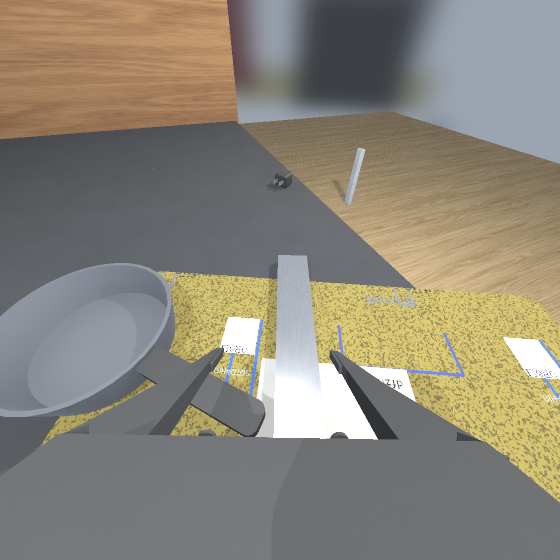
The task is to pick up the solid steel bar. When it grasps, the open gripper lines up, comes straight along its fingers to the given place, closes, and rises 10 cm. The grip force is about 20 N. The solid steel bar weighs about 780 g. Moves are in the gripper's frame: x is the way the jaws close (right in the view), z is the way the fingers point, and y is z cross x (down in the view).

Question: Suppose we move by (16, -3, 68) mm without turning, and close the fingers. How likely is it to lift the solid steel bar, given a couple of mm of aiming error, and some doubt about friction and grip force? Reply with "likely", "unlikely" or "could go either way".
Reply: could go either way
